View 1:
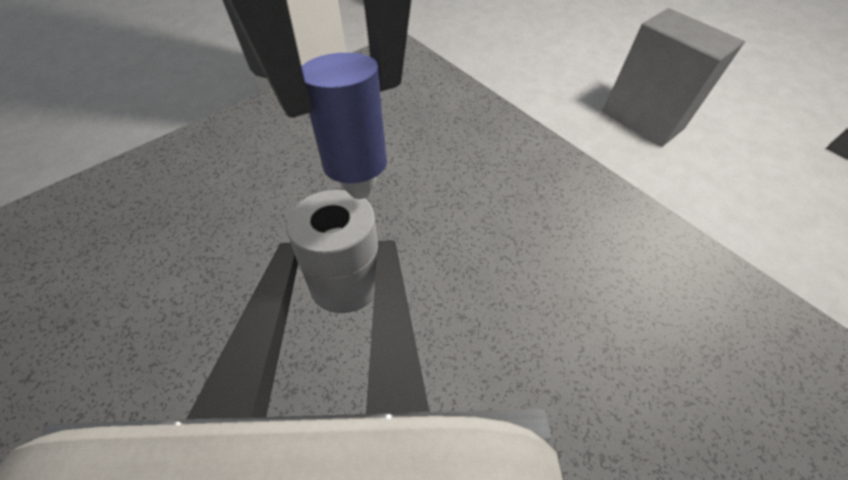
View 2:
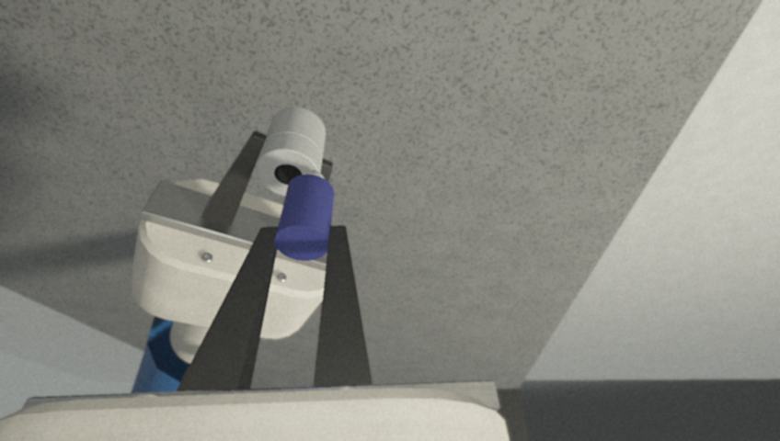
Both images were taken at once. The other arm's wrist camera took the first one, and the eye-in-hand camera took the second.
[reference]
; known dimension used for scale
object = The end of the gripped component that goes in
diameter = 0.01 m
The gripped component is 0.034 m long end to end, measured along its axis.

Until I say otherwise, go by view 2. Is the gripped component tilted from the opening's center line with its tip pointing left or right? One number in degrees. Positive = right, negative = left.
1

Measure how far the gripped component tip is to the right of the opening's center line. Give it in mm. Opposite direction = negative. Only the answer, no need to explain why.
9

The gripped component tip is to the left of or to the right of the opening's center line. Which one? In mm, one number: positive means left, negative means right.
-9

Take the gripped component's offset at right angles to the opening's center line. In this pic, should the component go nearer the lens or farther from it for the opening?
Farther

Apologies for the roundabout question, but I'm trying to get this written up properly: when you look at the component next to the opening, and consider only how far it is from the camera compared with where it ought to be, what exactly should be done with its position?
Move it farther from the camera

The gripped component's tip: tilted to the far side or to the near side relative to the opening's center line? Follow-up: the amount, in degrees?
Far side, 2 degrees

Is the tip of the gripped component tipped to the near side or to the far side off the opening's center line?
Far side
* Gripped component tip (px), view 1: (360, 192)
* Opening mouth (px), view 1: (330, 218)
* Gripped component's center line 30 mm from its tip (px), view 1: (341, 88)
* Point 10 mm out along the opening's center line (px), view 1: (323, 190)
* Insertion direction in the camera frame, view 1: [0.00, 0.66, 0.76]
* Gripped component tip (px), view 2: (313, 175)
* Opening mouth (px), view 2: (288, 174)
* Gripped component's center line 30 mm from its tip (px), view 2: (303, 233)
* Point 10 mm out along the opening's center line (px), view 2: (284, 192)
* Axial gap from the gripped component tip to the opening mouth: 3 mm
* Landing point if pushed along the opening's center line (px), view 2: (314, 170)
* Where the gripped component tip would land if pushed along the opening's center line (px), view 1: (361, 200)
